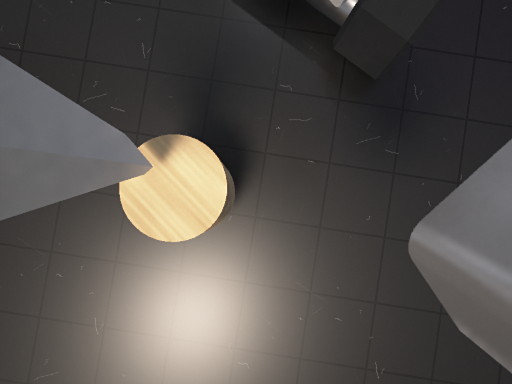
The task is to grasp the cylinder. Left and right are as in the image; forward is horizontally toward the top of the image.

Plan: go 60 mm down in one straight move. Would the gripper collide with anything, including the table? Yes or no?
Yes
